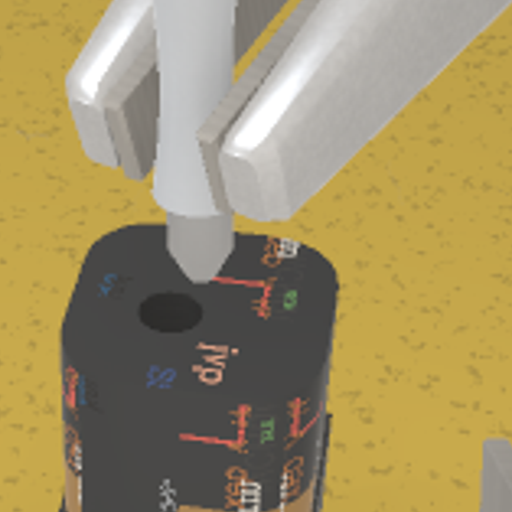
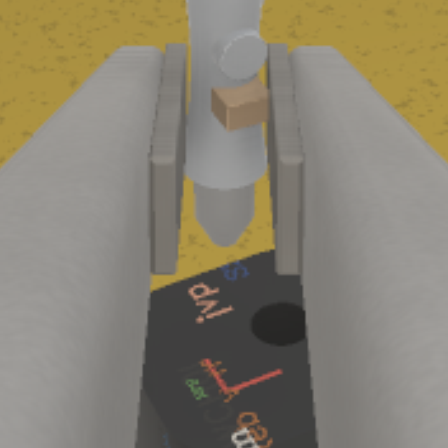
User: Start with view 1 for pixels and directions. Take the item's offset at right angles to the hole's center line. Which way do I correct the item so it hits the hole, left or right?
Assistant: left

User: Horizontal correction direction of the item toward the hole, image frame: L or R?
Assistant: L

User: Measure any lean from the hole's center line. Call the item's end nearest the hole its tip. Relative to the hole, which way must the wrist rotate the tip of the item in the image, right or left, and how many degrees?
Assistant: Left, 3 degrees

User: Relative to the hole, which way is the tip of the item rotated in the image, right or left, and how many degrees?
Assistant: Right, 3 degrees

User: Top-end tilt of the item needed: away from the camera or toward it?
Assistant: The top end needs tilting 2° toward the camera.

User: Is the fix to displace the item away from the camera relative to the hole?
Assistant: Yes

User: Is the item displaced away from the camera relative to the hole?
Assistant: No
